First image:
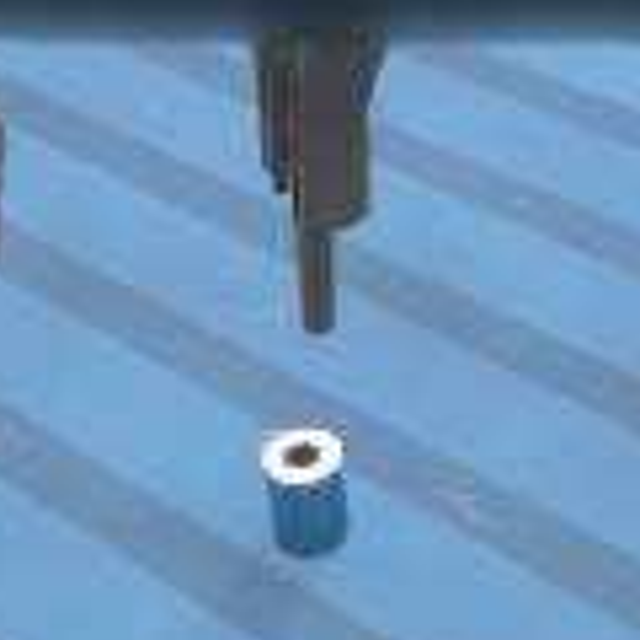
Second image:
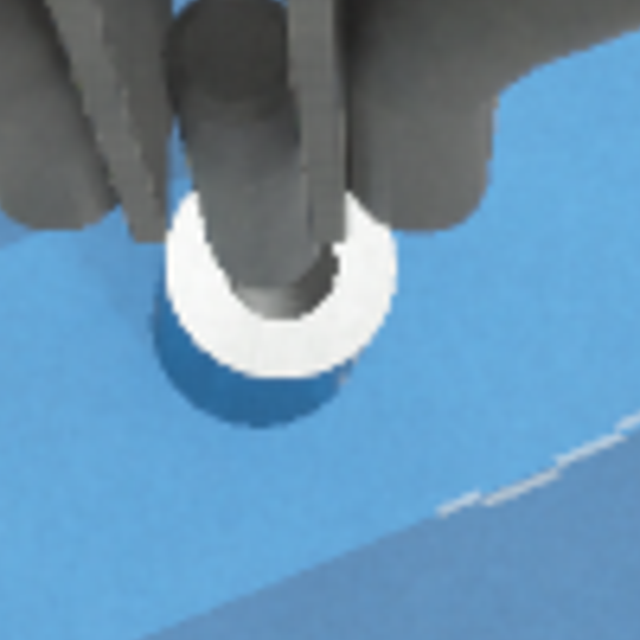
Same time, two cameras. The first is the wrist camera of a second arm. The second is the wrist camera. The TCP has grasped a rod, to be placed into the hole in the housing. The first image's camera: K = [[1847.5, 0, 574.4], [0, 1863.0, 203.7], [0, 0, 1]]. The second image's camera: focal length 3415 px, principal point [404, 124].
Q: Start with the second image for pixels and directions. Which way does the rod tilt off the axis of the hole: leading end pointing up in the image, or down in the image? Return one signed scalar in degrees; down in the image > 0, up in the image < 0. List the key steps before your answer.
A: Leading end at [265, 235]
30 mm back along its center line: [234, 55]
If it were straight, that would be at [331, 54]
The difference has a component of 2.6 px down in the image
At about 27.64 px/mm, that's 2.6 / 27.64 = 0.1 mm
Its top leans asin(0.1 / 30) = 0° that way
Answer: 0
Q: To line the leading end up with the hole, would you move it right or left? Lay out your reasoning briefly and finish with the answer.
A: Leading end at [265, 235], hole at [281, 264]
Gap along the axis ≈ 25.0 mm
Pushed straight in, it lands at [227, 340]
Its miss has a component of 52.9 px left
Scale that way ≈ 19.72 px/mm
Offset = 52.9 / 19.72 = 2.7 mm
Answer: Right
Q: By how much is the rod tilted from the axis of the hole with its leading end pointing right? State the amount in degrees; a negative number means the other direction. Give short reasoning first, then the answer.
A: Leading end at [265, 235]
30 mm back along its center line: [234, 55]
If it were straight, that would be at [331, 54]
The difference has a component of 96.7 px left
At about 28.59 px/mm, that's 96.7 / 28.59 = 3.4 mm
Its top leans asin(3.4 / 30) = 7° that way, so its leading end points right
Answer: 7
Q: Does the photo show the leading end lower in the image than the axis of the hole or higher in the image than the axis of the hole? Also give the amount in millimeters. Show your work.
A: Leading end at [265, 235], hole at [281, 264]
Gap along the axis ≈ 25.0 mm
Pushed straight in, it lands at [227, 340]
Its miss has a component of 76.8 px down in the image
Scale that way ≈ 19.4 px/mm
Offset = 76.8 / 19.4 = 4.0 mm
Answer: 4.0 mm lower
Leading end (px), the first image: [319, 326]
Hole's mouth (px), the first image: [302, 455]
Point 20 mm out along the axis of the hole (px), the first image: [289, 352]
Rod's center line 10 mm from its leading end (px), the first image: [316, 274]
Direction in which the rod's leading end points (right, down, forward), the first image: [-0.05, 0.76, 0.65]
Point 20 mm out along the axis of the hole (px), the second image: [317, 174]
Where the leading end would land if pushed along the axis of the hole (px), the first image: [333, 456]
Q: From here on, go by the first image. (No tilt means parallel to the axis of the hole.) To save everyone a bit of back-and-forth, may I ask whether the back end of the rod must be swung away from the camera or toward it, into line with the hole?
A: Away
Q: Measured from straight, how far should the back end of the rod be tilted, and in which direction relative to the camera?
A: 6°, away from the camera
